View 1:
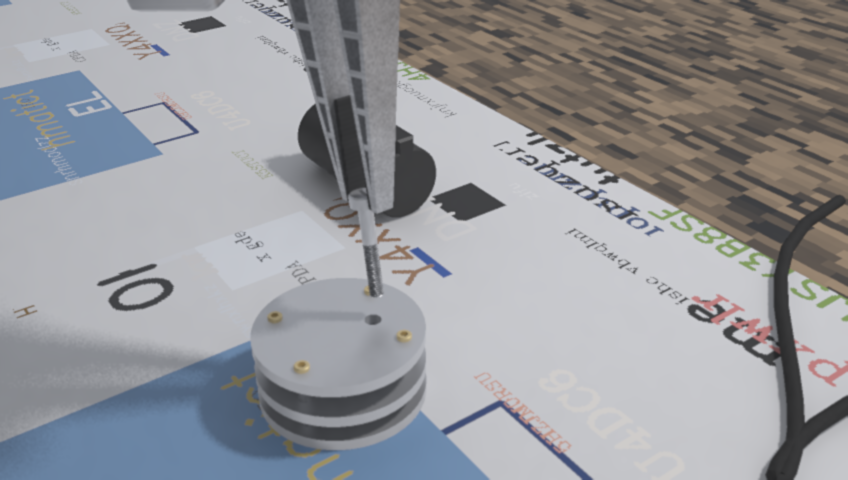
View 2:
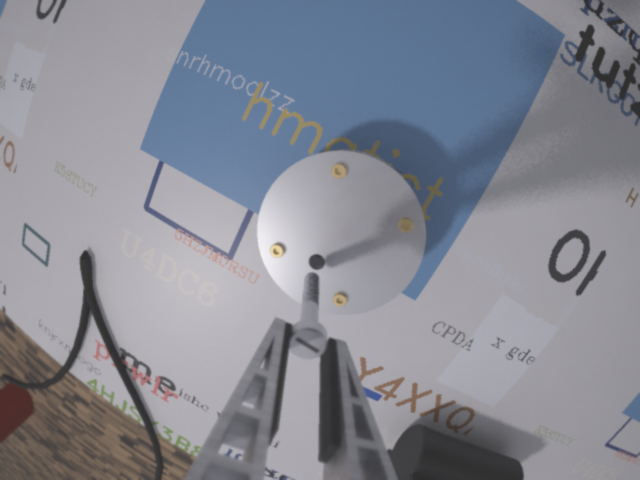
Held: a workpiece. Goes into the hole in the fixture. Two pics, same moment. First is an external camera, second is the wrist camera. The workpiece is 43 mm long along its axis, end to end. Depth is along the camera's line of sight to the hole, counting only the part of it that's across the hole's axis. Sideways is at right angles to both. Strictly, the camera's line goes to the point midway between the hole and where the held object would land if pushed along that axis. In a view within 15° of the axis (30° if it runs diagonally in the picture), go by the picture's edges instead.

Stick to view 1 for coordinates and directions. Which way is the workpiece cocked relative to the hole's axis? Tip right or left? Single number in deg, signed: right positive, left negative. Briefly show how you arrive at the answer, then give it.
Tip at x=376, y=294
30 mm back along its center line: x=367, y=225
If it were straight, that would be at x=373, y=230
The difference has a component of 6.0 px left
At about 2.64 px/mm, that's 6.0 / 2.64 = 2.3 mm
Its back end leans asin(2.3 / 30) = 4° that way, so its tip points right
So: 4
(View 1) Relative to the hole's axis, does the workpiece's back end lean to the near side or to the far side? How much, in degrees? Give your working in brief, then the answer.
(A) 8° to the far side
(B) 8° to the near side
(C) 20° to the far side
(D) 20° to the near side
Tip at x=376, y=294
30 mm back along its center line: x=367, y=225
If it were straight, that would be at x=373, y=230
The difference has a component of 5.8 px to the far side
At about 1.39 px/mm, that's 5.8 / 1.39 = 4.2 mm
Its back end leans asin(4.2 / 30) = 8° that way, so its tip points to the near side
So: A
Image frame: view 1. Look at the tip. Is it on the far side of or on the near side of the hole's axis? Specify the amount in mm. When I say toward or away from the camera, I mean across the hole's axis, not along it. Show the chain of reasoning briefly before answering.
View 1: tip at x=376, y=294, hole at x=372, y=319
View 2: tip at x=312, y=278, hole at x=316, y=262
Let g be the gap along the axis, d the offset away from view 1's camera, and s the offset to the right in view 1
s ≈ 2.0 mm
In view 1 it looks 9.8 mm out along the axis: 0.79 g + 0.61 d = 9.8
In view 2 it looks 1.2 mm across the axis (right is positive): 0.83 d - 0.55 s = 1.2
Solving: g = 10.3 mm, d = 2.8 mm
So: 2.8 mm to the far side
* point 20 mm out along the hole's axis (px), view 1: x=370, y=278
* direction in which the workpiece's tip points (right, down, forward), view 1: [0.10, 0.90, 0.42]
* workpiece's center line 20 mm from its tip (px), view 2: x=310, y=304
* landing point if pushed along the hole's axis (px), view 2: x=316, y=269
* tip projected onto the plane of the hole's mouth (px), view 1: x=377, y=315
